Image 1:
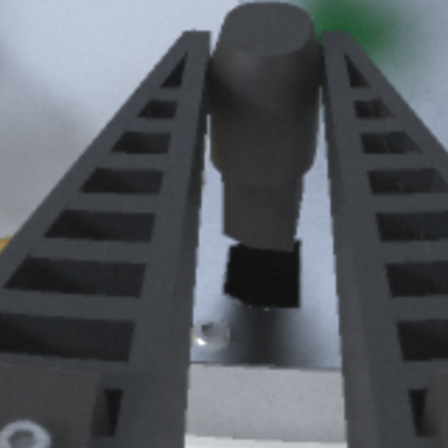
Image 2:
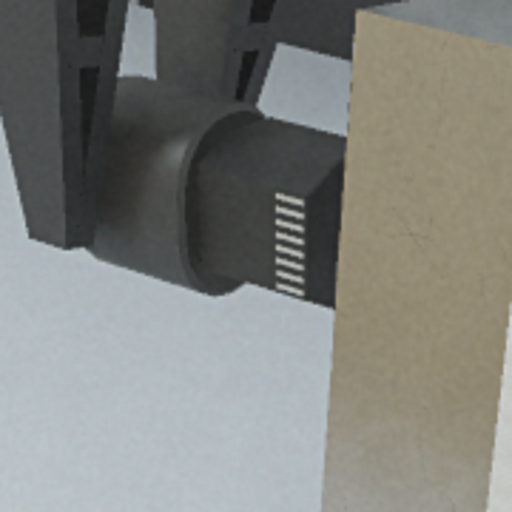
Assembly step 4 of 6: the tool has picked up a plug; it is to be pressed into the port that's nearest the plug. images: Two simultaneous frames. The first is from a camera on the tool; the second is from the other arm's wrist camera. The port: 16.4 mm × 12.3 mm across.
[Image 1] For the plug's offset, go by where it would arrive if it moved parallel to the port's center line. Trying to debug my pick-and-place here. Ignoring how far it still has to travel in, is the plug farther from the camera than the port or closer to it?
Farther
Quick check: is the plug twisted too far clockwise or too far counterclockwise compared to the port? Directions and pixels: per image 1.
clockwise
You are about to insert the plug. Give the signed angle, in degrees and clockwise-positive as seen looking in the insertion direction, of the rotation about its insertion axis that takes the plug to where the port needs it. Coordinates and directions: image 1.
-4°
